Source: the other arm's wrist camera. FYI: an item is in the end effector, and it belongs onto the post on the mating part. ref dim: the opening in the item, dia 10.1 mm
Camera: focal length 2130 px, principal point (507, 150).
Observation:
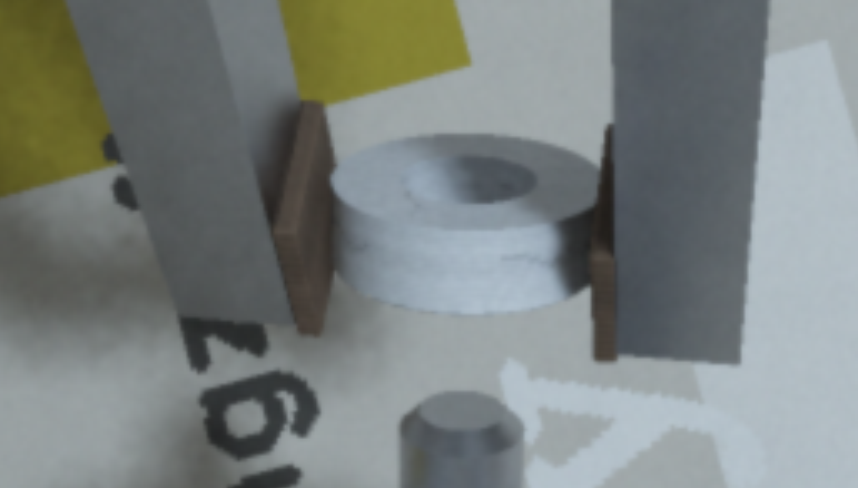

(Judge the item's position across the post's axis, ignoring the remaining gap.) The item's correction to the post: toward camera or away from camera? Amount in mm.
Toward camera, 1.3 mm.
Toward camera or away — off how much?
1.3 mm away from the camera.
